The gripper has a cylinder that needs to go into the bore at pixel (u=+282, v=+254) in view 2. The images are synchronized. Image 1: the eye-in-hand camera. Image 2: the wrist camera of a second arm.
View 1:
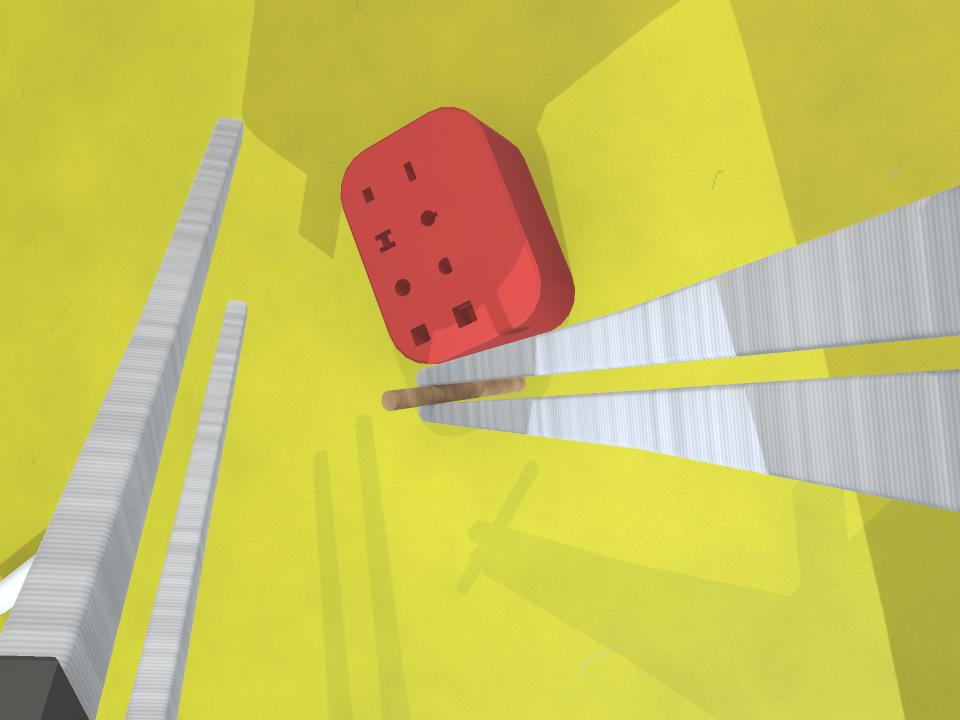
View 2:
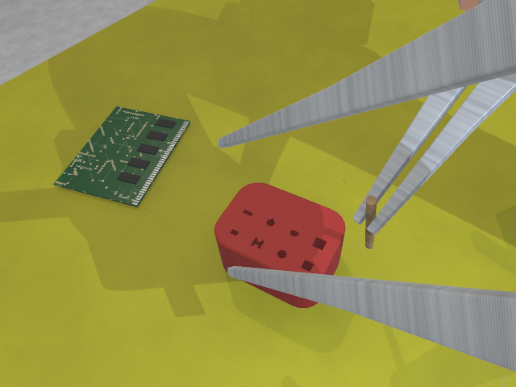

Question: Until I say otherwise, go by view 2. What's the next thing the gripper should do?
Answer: Tilt the cylinder's tail end 6.6° right and 10.9° away from the camera, pivoting on its tip. Shift the cylinder 41 mm left and 10 mm towards the camera. Then guide it straight in.
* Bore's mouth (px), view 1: (402, 287)
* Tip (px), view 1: (518, 383)
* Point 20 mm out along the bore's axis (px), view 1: (364, 282)
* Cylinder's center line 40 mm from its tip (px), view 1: (416, 397)
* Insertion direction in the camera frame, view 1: [0.38, -0.02, 0.93]
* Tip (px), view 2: (369, 245)
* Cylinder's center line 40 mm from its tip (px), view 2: (370, 209)
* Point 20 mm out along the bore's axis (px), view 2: (281, 232)
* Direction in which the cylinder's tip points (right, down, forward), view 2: [0.21, 0.47, 0.85]
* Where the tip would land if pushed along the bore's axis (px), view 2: (368, 248)
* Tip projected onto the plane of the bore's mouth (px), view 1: (523, 382)
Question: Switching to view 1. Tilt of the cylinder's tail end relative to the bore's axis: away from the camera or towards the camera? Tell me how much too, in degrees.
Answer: Away, 12.5°
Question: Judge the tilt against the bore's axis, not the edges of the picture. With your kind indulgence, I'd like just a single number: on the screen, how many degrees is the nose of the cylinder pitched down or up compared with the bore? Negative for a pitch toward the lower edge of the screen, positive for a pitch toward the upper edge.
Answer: +2.3°
